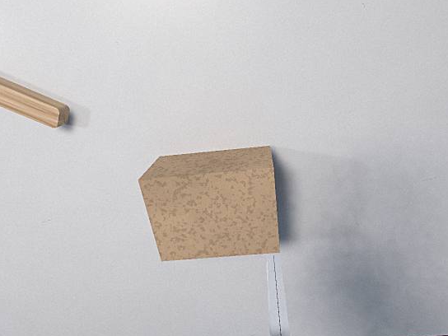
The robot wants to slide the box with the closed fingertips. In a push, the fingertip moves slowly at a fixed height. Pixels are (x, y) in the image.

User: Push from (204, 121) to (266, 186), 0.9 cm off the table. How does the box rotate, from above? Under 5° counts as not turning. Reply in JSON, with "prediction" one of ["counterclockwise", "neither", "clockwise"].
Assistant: {"prediction": "clockwise"}
